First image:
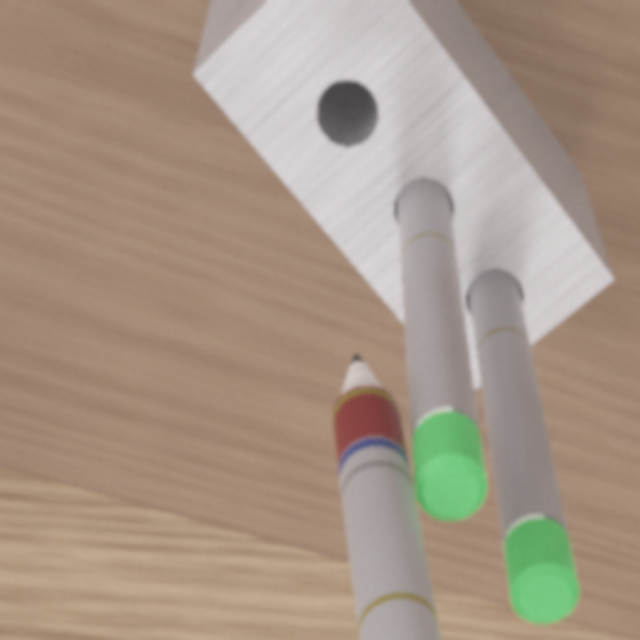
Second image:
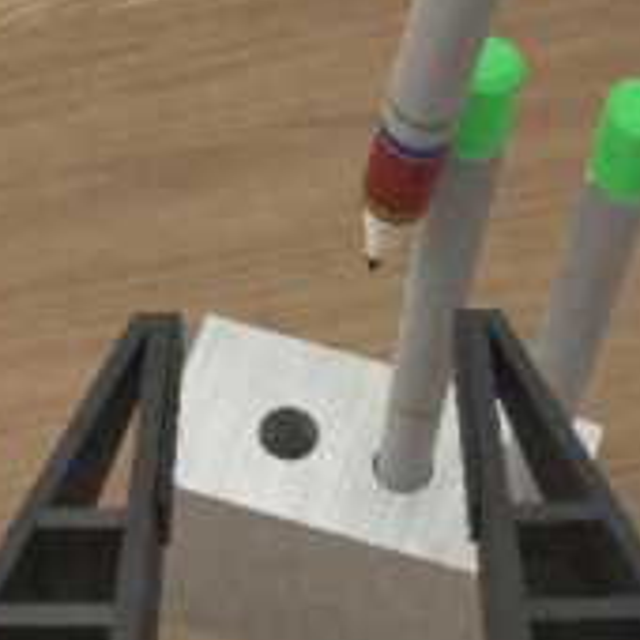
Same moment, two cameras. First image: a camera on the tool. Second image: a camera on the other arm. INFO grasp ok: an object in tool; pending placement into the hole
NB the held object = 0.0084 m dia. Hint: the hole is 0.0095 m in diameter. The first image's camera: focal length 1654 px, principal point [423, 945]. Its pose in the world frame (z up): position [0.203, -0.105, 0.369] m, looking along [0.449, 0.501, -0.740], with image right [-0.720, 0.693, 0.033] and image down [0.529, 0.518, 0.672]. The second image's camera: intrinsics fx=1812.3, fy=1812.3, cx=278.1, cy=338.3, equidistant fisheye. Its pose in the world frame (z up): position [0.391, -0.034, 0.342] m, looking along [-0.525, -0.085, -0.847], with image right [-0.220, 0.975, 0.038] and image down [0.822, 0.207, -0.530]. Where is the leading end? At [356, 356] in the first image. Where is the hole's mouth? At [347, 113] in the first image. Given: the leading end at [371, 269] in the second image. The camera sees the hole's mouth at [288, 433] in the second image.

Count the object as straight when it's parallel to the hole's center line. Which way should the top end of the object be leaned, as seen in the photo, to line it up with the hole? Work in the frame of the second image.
Left

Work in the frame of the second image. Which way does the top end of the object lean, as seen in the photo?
Right

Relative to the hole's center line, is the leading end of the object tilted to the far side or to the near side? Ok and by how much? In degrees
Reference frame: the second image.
0°

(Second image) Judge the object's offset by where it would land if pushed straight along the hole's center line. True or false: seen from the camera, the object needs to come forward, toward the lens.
False

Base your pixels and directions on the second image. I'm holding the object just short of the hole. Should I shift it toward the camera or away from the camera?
I should shift it away from the camera.
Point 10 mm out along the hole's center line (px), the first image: [347, 134]
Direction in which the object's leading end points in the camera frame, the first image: [-0.10, -0.72, 0.69]
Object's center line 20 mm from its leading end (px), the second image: [402, 173]
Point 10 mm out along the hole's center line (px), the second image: [291, 400]
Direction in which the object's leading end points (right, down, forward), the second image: [-0.13, 0.51, 0.85]
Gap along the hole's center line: 59.8 mm
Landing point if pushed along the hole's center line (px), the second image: [339, 492]
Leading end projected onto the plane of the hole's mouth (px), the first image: [355, 199]

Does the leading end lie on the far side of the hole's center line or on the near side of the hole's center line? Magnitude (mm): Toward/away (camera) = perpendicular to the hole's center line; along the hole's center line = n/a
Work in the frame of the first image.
12.5 mm to the far side

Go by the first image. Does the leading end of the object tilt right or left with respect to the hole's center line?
Left

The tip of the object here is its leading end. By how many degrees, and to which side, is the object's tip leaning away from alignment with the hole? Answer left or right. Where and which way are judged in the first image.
4 degrees, left
